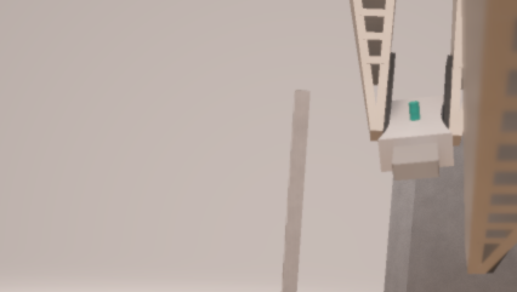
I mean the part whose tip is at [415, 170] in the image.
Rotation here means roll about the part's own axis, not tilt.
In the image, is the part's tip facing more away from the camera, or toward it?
toward
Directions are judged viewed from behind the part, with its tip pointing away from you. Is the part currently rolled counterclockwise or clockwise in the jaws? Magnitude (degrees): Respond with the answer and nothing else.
clockwise, 9°
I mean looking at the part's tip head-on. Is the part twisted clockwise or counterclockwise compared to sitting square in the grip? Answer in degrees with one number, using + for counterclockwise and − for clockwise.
9
